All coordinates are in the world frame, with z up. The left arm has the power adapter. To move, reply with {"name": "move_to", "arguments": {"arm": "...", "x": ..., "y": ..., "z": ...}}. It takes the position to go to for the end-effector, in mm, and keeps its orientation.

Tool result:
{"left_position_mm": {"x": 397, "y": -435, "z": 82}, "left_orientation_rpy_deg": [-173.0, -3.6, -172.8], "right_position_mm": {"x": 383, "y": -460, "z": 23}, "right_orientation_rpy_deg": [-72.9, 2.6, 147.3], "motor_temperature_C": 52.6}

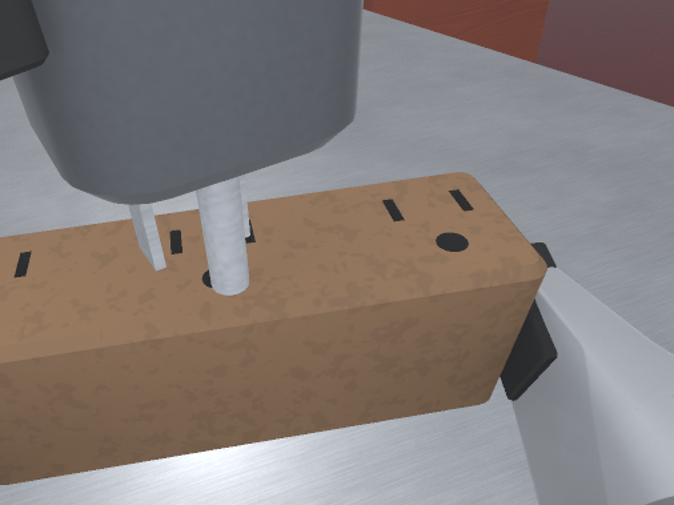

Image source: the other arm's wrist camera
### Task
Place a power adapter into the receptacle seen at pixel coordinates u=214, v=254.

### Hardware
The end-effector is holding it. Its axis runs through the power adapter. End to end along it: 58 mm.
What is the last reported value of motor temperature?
52.6 C
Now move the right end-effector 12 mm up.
{"name": "move_to", "arguments": {"arm": "right", "x": 383, "y": -460, "z": 35}}
